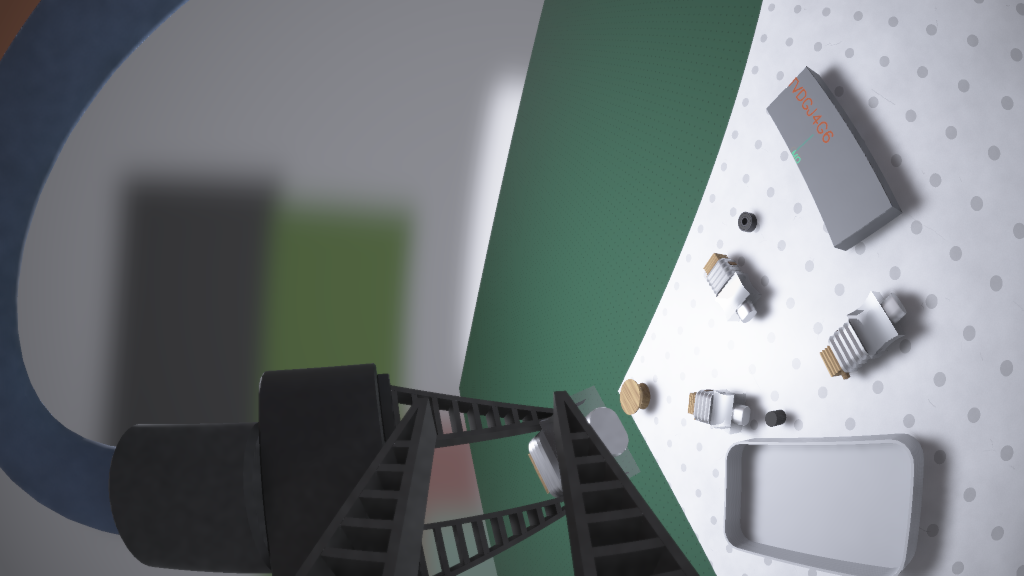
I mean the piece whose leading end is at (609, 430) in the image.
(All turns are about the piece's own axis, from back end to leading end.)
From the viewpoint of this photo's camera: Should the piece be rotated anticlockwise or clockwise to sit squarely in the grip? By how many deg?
Clockwise, 12 degrees
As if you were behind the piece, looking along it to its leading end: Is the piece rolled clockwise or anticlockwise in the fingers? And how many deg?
Clockwise, 12 degrees
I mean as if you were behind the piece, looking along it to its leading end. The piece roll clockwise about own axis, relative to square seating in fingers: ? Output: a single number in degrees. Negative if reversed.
12
